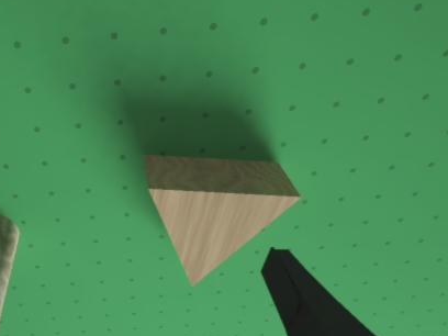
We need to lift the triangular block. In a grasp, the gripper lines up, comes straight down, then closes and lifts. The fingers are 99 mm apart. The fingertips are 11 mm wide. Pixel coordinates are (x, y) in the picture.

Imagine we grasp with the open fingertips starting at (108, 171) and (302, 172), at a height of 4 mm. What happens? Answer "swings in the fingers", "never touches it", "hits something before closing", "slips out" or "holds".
holds
